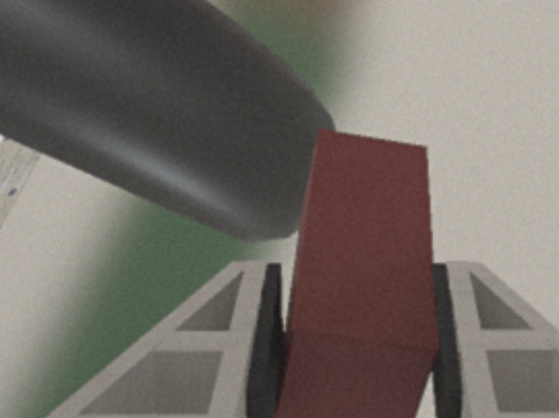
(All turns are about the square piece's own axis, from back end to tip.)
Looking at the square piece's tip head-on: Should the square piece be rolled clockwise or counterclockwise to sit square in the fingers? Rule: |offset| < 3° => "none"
Clockwise
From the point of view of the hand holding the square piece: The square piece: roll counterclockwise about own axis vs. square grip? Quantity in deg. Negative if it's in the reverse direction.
-10.2
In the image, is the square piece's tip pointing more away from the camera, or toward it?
Away
